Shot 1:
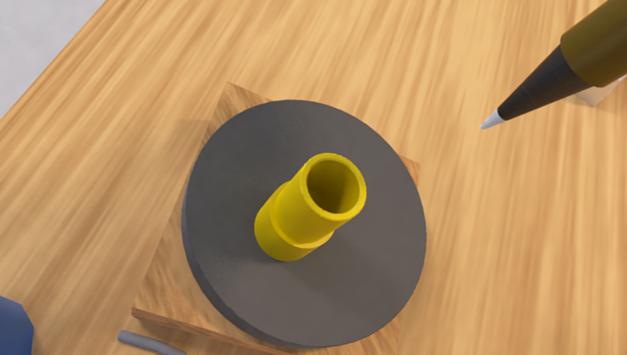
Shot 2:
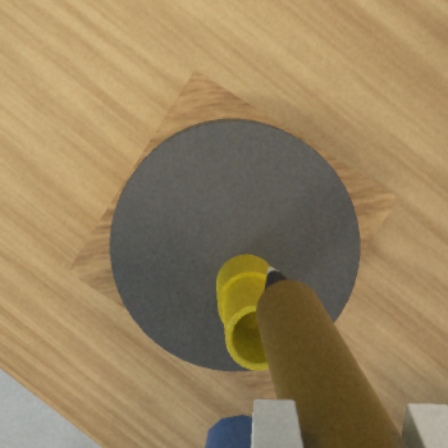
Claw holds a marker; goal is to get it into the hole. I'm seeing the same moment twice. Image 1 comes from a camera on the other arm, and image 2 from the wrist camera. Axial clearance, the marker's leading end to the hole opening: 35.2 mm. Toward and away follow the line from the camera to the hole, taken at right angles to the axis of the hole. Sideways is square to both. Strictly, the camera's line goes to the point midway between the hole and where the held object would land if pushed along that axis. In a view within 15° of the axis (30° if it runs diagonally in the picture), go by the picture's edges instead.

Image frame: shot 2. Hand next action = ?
Move the marker 10.7 mm left and 37.1 mm away from the camera. Then slide it straight in.
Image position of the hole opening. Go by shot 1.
(334, 185)
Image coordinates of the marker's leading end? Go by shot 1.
(482, 127)
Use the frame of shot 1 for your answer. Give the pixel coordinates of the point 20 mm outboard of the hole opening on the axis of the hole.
(360, 162)
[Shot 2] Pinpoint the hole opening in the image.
(258, 338)
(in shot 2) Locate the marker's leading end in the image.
(270, 269)
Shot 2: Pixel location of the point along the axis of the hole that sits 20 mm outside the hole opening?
(264, 364)
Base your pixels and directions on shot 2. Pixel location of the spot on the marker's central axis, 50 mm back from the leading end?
(298, 335)
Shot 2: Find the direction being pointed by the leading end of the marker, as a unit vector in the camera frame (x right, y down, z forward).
[0.01, 0.04, 1.00]
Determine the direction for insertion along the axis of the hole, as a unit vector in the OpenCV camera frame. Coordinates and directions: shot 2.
[0.01, 0.00, 1.00]
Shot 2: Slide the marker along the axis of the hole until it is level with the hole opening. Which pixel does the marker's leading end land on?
(259, 238)
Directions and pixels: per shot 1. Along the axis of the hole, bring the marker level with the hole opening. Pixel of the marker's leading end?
(420, 170)
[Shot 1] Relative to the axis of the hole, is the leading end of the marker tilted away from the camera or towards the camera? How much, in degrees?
Towards, 2°
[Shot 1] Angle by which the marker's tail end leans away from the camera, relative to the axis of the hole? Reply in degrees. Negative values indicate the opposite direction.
2
